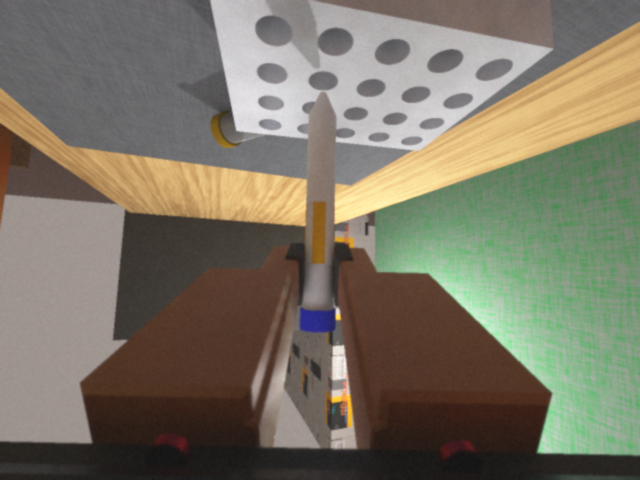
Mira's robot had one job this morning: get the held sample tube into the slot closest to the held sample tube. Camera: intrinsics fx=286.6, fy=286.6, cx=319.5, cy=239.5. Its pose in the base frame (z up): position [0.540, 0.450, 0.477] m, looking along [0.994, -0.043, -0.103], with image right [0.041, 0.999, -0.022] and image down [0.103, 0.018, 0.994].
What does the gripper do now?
It's lined up and straight, so guide it straight in.

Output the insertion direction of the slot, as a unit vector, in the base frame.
[0.00, 0.00, -1.00]

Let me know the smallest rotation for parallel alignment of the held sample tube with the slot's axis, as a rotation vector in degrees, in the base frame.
[0, 0, 0]

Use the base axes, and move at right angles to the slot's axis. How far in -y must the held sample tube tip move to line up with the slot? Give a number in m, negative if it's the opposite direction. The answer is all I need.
0.000

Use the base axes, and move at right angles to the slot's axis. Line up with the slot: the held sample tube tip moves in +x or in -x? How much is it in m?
0.000 m
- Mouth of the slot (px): [323, 81]
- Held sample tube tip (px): [323, 93]
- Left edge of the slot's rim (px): [308, 81]
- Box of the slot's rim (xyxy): [308, 71, 337, 90]
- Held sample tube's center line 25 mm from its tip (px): [321, 144]
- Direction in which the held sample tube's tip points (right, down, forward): [0.02, -0.99, 0.10]
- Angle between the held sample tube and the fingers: 70°
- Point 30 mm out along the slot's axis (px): [321, 142]
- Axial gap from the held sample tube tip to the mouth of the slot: 0.006 m
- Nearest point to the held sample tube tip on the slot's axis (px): [322, 93]
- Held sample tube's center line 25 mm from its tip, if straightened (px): [321, 144]
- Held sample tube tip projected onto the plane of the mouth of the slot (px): [323, 81]
